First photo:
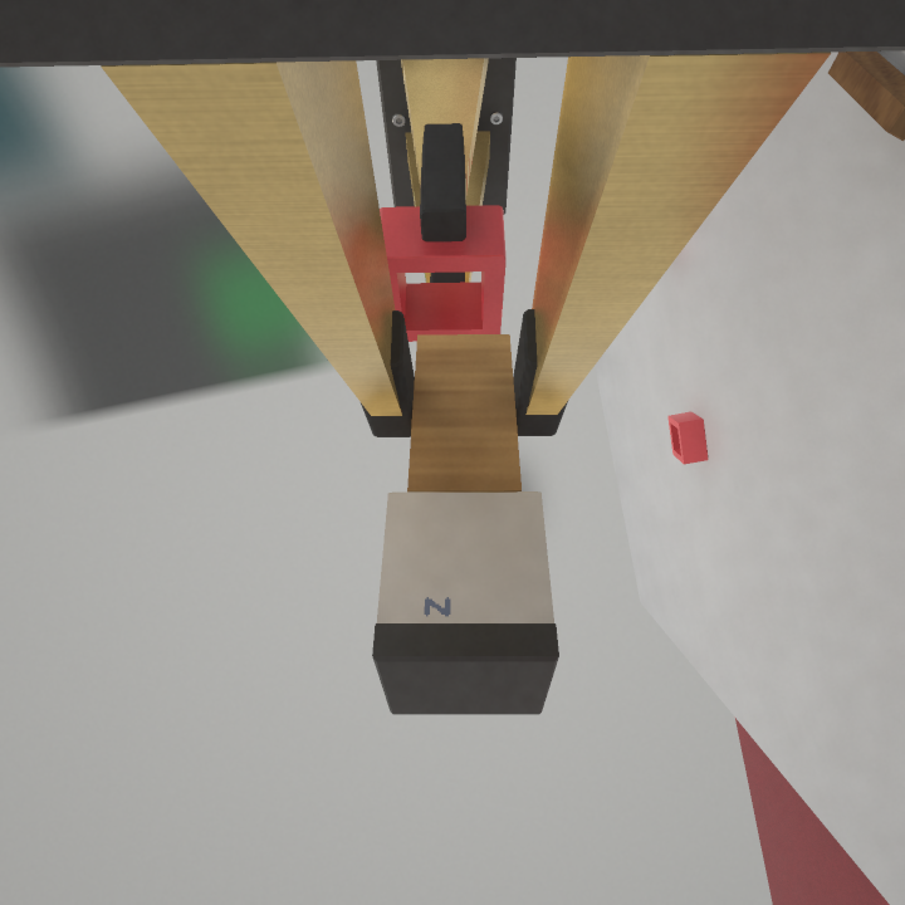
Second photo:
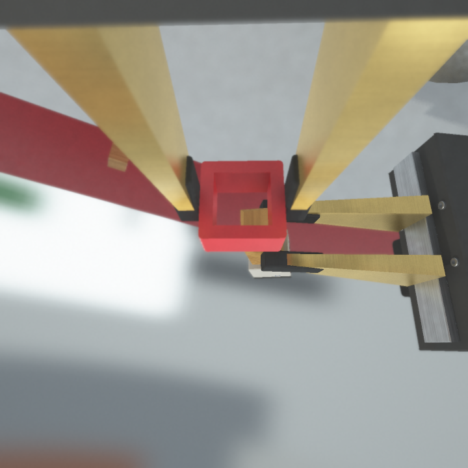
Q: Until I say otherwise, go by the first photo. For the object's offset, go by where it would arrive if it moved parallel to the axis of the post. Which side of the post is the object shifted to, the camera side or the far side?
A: The far side, 4.3 mm.

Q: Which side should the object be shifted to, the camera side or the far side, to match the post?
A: The camera side, 4.3 mm.

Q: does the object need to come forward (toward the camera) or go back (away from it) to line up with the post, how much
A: forward, 4.3 mm

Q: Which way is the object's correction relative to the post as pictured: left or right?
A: Right

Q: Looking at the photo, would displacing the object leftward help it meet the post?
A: No

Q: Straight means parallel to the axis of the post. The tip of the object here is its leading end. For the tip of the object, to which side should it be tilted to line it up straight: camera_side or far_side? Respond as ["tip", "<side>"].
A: ["tip", "camera_side"]

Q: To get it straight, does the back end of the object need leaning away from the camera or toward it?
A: Away from the camera

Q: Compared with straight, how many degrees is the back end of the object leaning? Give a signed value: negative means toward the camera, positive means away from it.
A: -10°
